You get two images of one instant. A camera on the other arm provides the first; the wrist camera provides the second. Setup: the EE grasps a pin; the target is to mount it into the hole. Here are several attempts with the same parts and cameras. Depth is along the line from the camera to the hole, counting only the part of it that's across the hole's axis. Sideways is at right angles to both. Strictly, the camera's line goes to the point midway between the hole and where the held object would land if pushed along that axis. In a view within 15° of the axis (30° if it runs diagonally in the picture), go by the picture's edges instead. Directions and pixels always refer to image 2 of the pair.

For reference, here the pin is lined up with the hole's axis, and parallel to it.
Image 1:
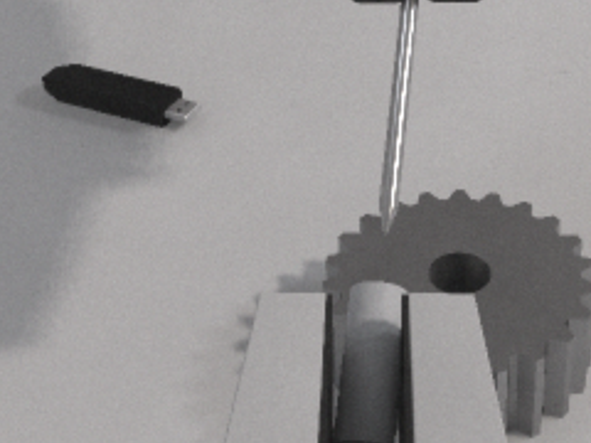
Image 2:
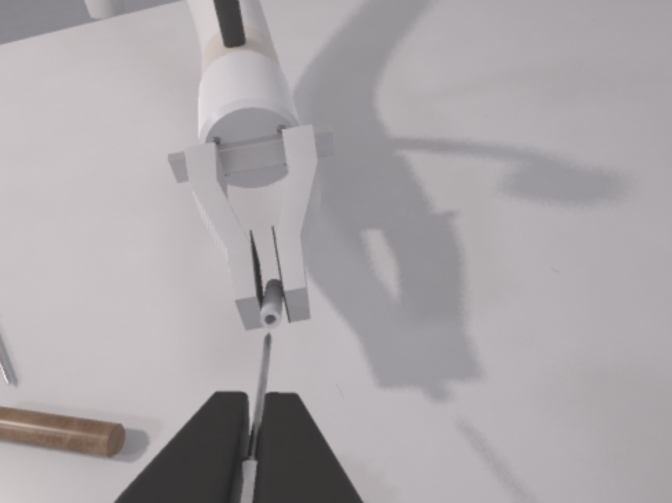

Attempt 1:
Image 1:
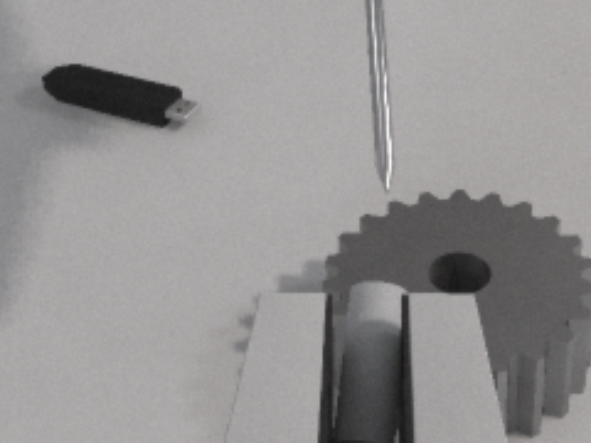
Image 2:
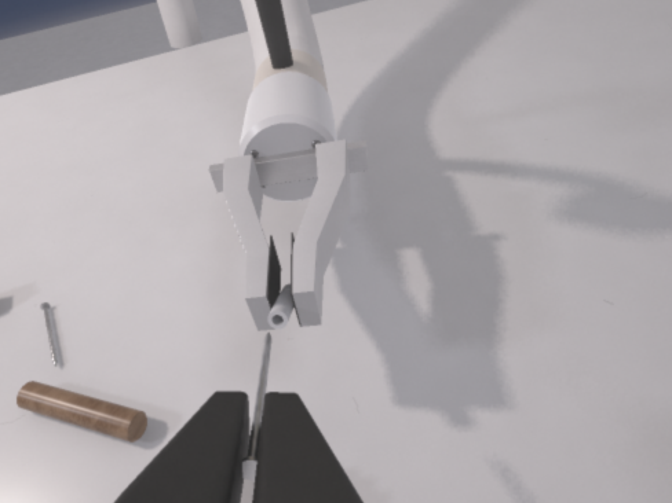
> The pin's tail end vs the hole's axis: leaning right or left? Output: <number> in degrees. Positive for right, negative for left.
10
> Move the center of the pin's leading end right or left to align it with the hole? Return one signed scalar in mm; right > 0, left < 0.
0.9
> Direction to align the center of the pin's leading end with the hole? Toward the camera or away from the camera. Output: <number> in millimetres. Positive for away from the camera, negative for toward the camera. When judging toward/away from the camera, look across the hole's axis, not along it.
1.9

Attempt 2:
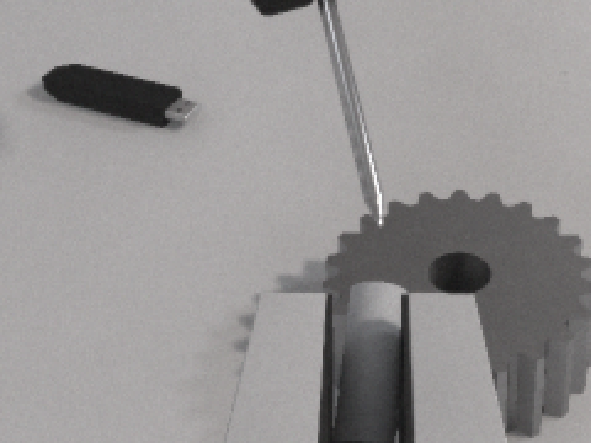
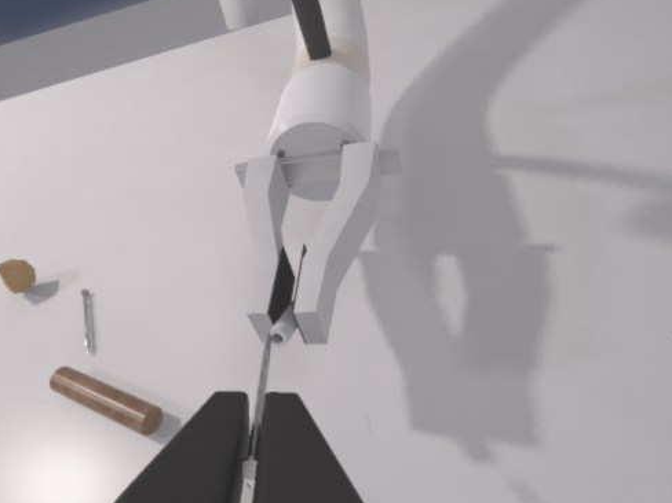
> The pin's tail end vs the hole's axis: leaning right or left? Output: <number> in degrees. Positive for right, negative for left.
16
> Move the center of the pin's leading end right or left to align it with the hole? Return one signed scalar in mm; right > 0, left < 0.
3.6
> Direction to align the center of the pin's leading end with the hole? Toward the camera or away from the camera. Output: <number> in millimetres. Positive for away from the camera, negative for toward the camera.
5.2
